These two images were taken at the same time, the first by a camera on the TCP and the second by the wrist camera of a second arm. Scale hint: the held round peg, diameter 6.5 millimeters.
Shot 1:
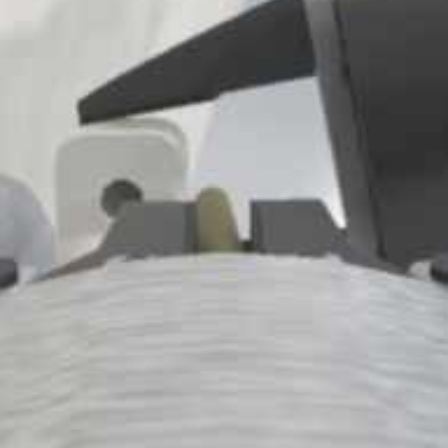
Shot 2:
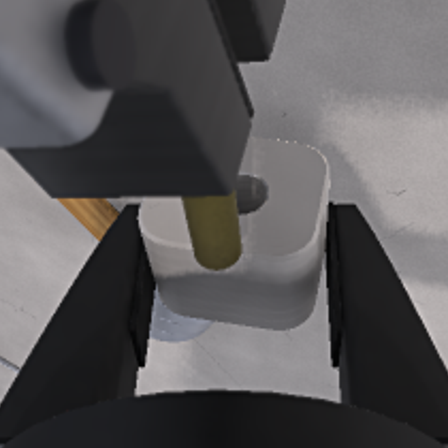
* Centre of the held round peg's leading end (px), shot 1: x=212, y=205
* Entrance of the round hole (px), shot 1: x=121, y=200
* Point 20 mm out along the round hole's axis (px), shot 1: x=107, y=226
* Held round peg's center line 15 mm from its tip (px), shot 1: x=215, y=225
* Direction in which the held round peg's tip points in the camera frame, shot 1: [-0.04, -0.08, 1.00]
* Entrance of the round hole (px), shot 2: x=241, y=192
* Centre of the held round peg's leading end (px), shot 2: x=217, y=249
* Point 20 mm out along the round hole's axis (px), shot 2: x=233, y=97
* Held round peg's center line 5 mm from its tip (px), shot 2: x=214, y=228
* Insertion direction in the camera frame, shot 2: [0.02, 0.56, 0.83]
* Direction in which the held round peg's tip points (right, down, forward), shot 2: [0.03, 0.52, 0.85]
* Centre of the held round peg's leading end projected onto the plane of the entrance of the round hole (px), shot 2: x=222, y=282
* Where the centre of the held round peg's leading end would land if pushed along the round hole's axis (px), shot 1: x=212, y=195
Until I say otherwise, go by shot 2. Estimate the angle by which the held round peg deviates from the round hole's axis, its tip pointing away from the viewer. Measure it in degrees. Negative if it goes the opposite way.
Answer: 2
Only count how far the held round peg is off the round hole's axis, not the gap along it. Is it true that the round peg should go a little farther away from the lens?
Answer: Yes
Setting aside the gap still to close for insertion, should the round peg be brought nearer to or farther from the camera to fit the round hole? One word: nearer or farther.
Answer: farther
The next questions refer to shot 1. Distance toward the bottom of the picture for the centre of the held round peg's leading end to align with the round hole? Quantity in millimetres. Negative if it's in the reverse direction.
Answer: 0.9
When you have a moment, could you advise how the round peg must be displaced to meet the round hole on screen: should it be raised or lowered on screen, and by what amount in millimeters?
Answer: Lowered, 0.9 mm
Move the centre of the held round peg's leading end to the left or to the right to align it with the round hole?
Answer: Left
